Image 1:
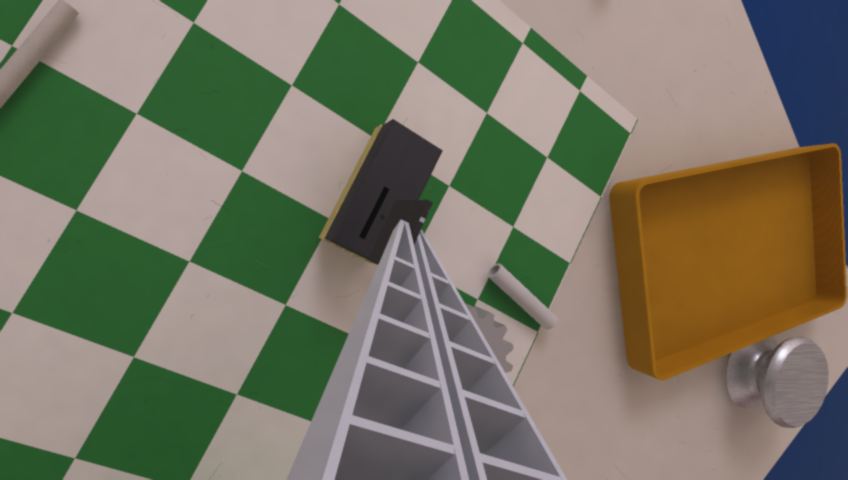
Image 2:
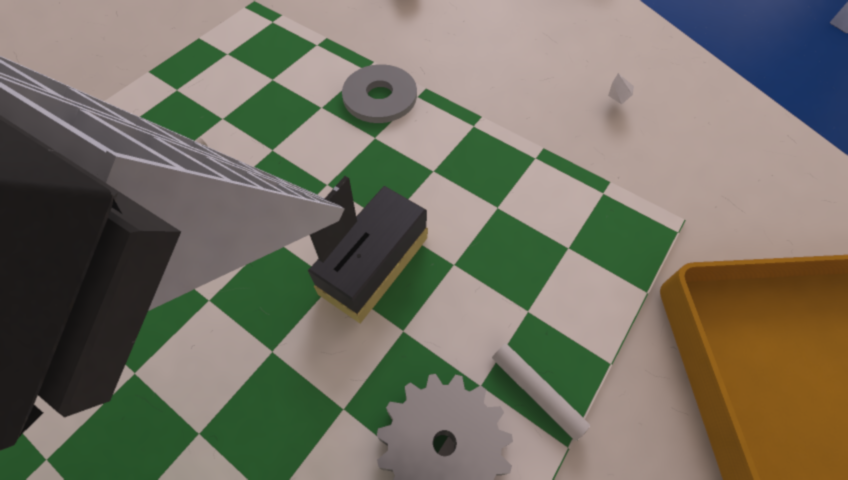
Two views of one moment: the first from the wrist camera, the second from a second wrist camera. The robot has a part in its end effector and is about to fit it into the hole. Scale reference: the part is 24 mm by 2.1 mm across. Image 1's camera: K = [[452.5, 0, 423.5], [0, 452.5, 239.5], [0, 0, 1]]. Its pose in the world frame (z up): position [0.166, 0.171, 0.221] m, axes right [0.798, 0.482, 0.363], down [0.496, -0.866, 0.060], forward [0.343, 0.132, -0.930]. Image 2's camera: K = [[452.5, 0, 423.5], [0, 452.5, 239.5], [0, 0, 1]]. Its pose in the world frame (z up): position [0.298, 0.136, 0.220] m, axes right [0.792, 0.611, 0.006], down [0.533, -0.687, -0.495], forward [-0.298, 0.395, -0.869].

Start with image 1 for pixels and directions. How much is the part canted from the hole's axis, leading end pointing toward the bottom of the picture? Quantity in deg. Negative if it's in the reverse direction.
-1
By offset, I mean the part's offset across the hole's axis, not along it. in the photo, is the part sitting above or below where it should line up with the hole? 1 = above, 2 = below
2
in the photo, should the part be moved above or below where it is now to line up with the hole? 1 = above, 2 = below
1
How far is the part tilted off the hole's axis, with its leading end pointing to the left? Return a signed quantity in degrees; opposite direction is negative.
2
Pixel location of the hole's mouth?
(374, 212)
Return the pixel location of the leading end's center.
(384, 229)
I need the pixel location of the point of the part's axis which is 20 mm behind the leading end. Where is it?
(402, 232)
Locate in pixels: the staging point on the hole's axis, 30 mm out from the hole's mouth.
(395, 213)
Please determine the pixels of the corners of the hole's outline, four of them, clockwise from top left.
(384, 186), (389, 189), (364, 239), (358, 236)
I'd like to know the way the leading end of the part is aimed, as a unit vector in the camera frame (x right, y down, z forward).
[-0.39, -0.07, 0.92]
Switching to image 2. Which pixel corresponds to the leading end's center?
(338, 240)
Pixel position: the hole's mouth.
(352, 251)
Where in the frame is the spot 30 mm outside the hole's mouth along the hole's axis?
(342, 217)
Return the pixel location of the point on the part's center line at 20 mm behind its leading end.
(332, 215)
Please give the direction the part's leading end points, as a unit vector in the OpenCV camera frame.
[-0.03, 0.48, 0.88]
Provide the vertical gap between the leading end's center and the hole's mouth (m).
0.0214
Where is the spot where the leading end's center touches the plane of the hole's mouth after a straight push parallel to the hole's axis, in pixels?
(346, 263)
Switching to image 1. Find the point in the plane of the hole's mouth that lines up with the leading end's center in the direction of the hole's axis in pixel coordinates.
(370, 227)
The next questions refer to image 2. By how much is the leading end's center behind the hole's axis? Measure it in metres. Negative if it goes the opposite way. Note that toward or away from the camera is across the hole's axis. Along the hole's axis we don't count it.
-0.0050
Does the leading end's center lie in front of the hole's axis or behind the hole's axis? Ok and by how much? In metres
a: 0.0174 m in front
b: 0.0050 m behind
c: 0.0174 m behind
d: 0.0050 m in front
d
